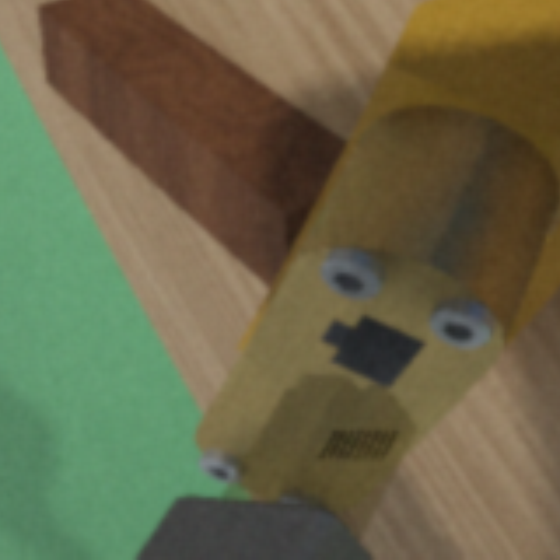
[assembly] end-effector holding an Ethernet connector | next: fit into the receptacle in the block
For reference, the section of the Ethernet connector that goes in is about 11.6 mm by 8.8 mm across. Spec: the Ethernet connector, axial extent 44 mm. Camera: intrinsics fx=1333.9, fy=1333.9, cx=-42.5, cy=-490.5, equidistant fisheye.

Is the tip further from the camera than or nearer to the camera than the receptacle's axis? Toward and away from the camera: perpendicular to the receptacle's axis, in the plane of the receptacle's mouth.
Nearer

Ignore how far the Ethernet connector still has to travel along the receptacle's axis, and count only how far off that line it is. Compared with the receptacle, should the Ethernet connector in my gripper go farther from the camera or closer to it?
It should go farther from the camera.

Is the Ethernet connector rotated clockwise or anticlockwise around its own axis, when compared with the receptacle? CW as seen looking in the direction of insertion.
Clockwise

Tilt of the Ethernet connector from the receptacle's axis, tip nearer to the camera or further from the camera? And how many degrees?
3° further

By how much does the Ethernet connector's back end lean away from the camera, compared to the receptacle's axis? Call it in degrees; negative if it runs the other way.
-3
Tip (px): (352, 407)
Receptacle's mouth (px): (376, 352)
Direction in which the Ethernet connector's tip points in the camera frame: [0.57, -0.36, 0.74]
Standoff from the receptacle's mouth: 9.0 mm
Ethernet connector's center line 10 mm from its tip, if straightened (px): (306, 493)
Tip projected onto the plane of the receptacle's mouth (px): (390, 333)
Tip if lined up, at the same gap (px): (339, 424)
